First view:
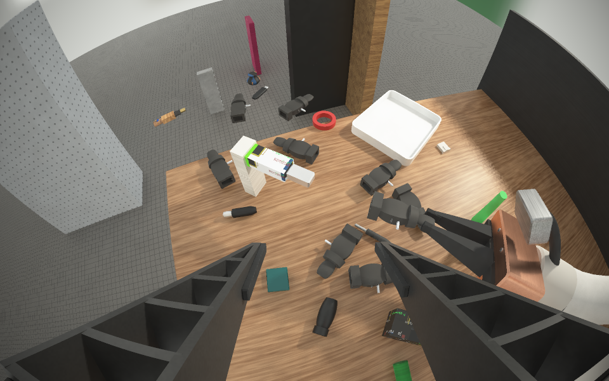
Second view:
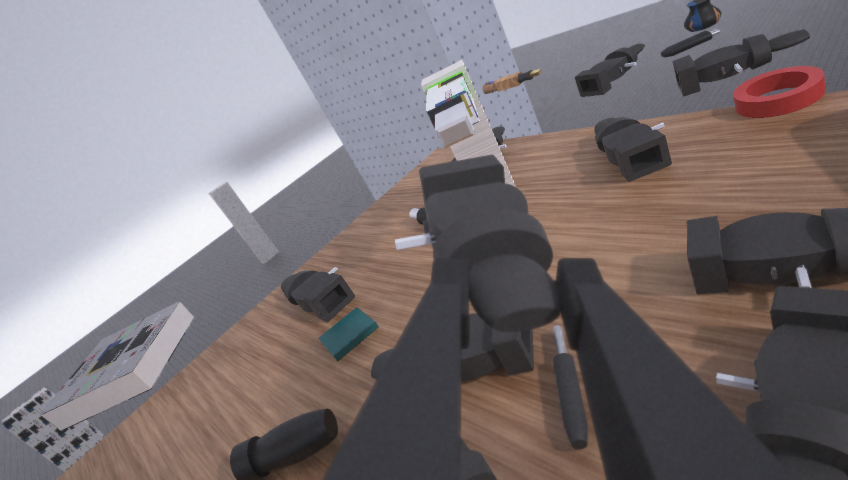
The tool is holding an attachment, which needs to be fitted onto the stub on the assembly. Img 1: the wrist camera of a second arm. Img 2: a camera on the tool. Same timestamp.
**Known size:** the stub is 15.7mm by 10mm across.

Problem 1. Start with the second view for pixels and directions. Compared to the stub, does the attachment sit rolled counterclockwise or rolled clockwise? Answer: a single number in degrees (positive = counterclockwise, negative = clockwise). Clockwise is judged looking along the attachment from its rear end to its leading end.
-17
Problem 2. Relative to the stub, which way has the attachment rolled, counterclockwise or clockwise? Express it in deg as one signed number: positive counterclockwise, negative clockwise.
-17
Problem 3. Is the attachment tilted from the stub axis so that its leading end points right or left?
Left
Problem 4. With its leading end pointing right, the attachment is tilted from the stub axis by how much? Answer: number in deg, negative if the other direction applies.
-7
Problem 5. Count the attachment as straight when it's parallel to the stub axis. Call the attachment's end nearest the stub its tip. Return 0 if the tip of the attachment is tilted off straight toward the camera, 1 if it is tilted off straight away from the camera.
1
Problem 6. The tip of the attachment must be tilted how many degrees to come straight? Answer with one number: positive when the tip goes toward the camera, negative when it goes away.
+2°
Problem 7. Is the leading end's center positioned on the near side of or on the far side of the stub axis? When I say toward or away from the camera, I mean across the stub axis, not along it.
Near side
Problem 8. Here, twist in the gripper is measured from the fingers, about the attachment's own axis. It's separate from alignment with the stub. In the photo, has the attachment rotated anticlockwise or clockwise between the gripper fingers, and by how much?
It has rotated 6° anticlockwise between the fingers.
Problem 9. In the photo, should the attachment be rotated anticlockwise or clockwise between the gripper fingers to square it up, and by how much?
It should be rotated 6° clockwise between the fingers.
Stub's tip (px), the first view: (312, 180)
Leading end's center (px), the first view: (370, 204)
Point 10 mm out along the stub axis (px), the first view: (320, 184)
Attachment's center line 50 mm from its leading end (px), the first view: (415, 217)
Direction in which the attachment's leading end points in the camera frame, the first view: [-0.94, -0.28, 0.20]
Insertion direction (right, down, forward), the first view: [-0.88, -0.39, 0.27]
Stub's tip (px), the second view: (455, 133)
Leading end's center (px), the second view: (460, 188)
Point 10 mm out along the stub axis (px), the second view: (456, 139)
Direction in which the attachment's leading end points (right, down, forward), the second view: [-0.10, -0.44, 0.89]
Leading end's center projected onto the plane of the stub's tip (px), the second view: (452, 127)
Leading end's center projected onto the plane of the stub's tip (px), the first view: (312, 179)
